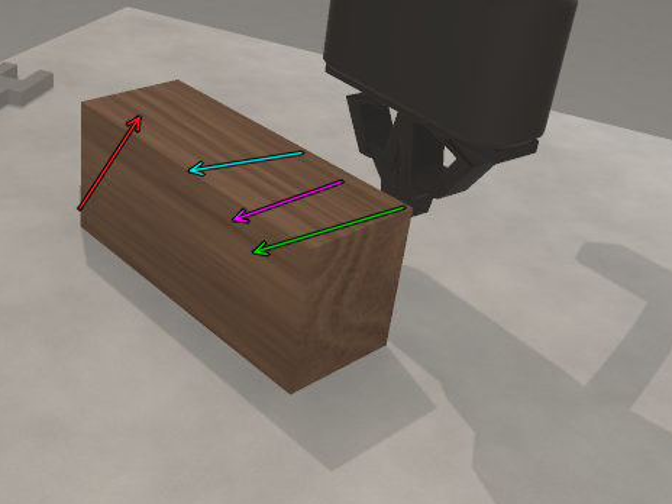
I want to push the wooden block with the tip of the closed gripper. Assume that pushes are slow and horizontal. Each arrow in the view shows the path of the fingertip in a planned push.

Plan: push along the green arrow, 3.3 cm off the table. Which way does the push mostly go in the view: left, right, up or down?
left

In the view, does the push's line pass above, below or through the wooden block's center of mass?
Below it

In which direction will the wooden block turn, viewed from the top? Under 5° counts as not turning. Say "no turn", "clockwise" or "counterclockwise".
clockwise
